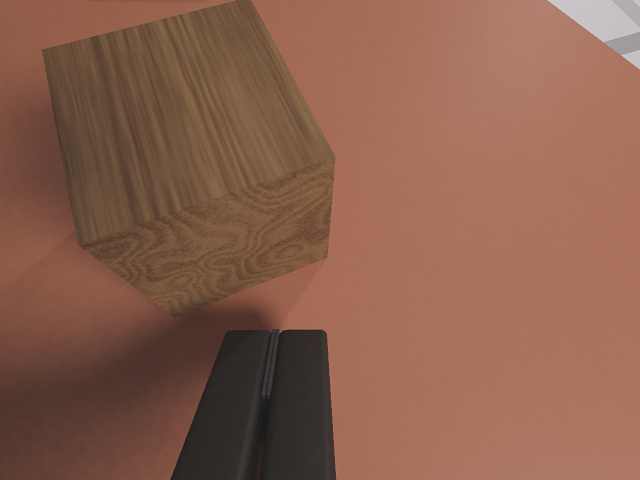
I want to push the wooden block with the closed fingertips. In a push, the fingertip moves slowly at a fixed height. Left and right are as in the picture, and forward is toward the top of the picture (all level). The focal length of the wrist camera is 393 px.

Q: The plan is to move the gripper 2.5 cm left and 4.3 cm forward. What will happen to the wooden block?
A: It slides, and turns clockwise by about 25° (seen from above).
